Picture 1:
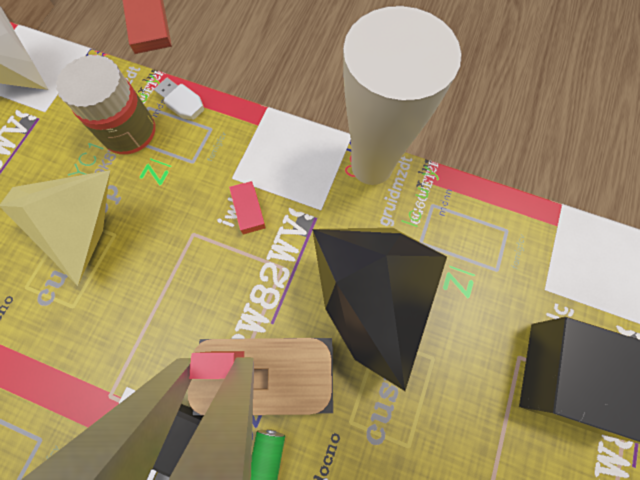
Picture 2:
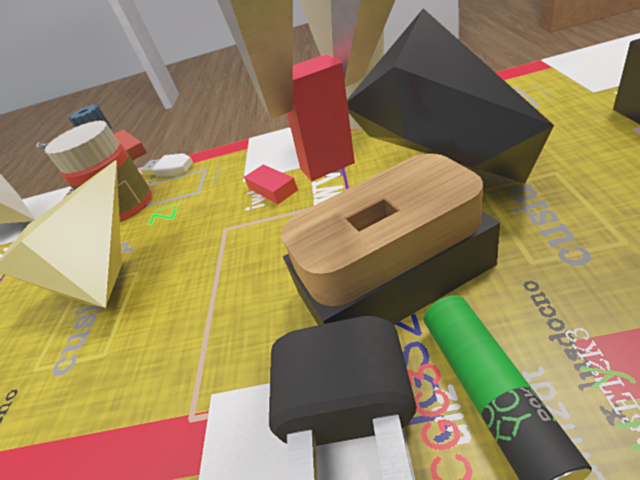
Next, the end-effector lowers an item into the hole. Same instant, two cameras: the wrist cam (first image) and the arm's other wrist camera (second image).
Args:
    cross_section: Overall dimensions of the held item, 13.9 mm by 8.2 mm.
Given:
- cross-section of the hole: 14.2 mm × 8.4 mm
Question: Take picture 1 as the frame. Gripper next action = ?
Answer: Tilt the item's tail end 3° left and 4° up in the image, pivoting on its tip. Move the item 7.5 mm right and 7.0 mm down in the image. Then guide it straight in.
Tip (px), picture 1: [226, 361]
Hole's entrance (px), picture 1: [251, 379]
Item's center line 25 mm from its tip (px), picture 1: [213, 365]
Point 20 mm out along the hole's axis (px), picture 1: [243, 380]
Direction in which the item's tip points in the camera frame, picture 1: [-0.06, 0.25, 0.97]
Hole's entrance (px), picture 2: [371, 214]
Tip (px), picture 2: [327, 166]
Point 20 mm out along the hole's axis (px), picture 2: [360, 158]
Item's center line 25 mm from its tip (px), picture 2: [311, 80]
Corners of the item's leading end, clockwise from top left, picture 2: [299, 168], [341, 151], [355, 163], [311, 181]
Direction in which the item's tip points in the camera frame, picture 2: [0.17, 0.71, 0.68]
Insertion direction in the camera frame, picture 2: [0.24, 0.73, 0.64]
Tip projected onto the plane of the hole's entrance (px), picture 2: [340, 213]
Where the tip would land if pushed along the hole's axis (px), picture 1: [235, 362]
